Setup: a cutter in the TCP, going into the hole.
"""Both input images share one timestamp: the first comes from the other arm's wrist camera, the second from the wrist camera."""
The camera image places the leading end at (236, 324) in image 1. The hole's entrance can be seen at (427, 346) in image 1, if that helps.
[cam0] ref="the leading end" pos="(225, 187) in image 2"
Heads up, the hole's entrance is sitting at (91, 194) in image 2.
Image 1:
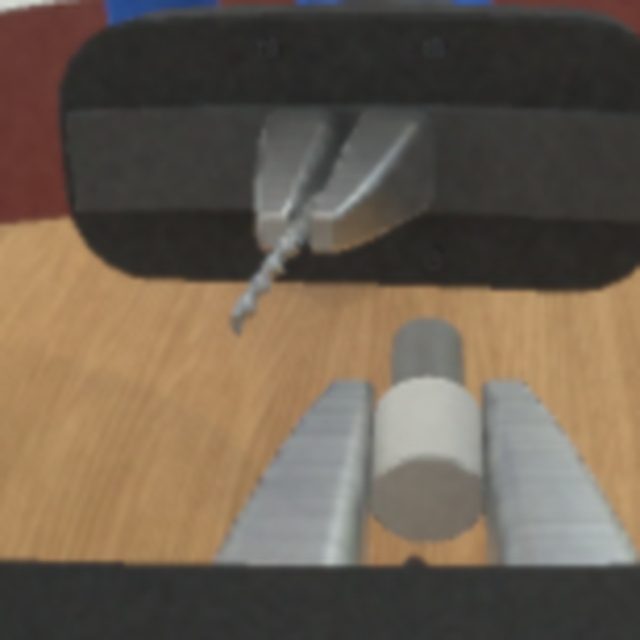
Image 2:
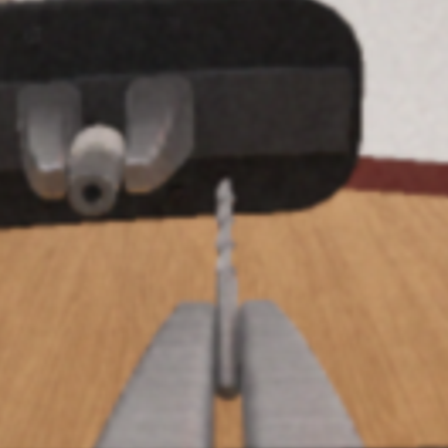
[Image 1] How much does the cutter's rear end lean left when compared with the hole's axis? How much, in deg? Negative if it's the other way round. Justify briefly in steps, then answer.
Leading end at (236, 324)
50 mm back along its center line: (312, 211)
If it were straight, that would be at (283, 170)
The difference has a component of 33.5 px right
At about 5.99 px/mm, that's 33.5 / 5.99 = 5.6 mm
Its rear end leans asin(5.6 / 50) = 6° that way, so its leading end points left
Final answer: -6

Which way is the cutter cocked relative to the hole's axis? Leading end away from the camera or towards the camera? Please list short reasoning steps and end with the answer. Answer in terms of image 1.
Leading end at (236, 324)
50 mm back along its center line: (312, 211)
If it were straight, that would be at (283, 170)
The difference has a component of 35.1 px away from the camera
At about 5.44 px/mm, that's 35.1 / 5.44 = 6.5 mm
Its rear end leans asin(6.5 / 50) = 7° that way, so its leading end points towards the camera
Final answer: Towards

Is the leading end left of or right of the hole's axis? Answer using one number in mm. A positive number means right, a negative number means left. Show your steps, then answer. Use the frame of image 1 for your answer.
Leading end at (236, 324), hole at (427, 346)
Gap along the axis ≈ 3.6 mm
Pushed straight in, it lands at (231, 340)
Its miss has a component of 195.6 px left
Scale that way ≈ 8.31 px/mm
Offset = 195.6 / 8.31 = 23.5 mm
Final answer: -23.5
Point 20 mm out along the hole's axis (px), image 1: (427, 268)
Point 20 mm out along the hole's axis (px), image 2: (84, 233)
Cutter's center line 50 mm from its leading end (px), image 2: (227, 362)
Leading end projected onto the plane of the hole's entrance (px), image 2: (223, 181)

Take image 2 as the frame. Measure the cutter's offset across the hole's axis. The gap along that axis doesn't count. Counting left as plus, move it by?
23.7 mm

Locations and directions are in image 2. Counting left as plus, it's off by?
-23.7 mm
